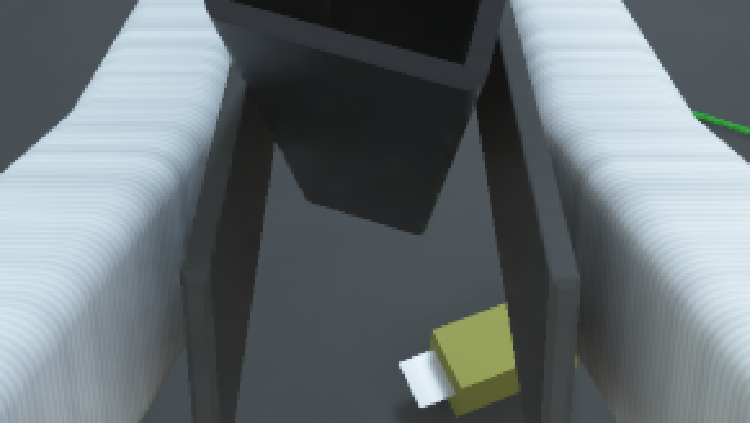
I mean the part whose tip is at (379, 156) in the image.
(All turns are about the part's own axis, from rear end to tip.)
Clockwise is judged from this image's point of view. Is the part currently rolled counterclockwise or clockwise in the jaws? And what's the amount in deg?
16° clockwise
